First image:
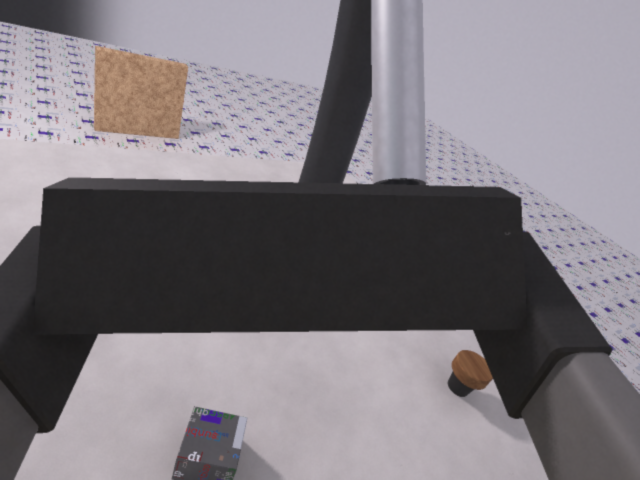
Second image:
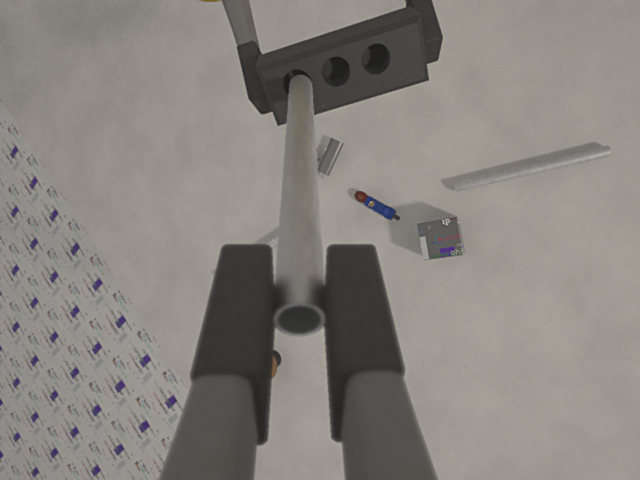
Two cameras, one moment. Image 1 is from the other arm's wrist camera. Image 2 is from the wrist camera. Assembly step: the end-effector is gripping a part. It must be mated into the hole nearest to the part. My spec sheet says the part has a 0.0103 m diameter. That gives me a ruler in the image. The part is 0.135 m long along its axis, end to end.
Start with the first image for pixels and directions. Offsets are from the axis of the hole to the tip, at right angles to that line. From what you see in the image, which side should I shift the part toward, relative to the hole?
The right

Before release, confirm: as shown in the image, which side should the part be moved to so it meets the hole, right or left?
Right

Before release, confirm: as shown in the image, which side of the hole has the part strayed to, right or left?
Left
